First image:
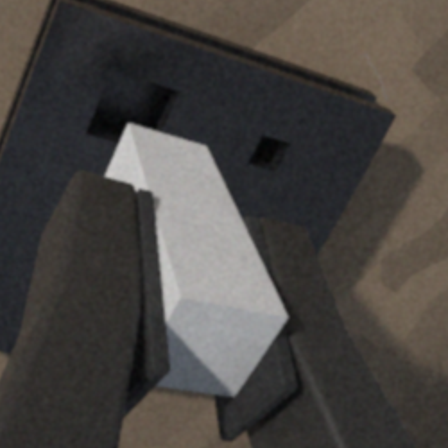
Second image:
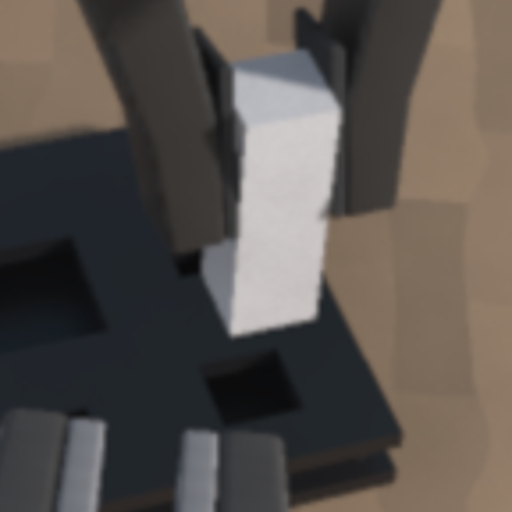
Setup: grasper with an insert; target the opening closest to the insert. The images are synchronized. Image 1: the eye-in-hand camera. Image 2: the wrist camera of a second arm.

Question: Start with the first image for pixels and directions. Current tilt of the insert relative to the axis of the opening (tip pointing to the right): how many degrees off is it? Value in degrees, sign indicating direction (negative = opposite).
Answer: 0

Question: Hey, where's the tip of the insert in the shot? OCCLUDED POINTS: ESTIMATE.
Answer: [151, 170]

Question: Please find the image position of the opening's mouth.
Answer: [132, 112]

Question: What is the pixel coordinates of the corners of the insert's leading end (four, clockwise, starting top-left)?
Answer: [128, 123], [206, 146], [172, 213], [97, 194]

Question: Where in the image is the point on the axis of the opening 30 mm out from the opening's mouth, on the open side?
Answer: [164, 210]

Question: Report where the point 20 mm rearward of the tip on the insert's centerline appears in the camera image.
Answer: [177, 251]

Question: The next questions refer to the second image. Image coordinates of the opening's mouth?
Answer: [250, 387]

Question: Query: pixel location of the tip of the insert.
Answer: [258, 295]

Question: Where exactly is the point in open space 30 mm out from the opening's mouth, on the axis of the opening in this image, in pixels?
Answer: [262, 241]

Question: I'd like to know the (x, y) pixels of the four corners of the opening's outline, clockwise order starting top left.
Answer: [197, 365], [276, 348], [305, 409], [224, 427]

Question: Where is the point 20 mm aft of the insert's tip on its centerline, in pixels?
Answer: [267, 190]

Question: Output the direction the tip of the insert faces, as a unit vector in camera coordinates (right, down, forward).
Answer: [-0.05, 0.65, 0.76]

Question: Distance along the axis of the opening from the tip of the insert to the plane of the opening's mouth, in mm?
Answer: 19 mm

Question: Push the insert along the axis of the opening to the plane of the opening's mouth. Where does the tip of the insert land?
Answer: [250, 387]

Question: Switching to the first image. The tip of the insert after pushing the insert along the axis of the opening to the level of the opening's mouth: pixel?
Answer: [132, 112]
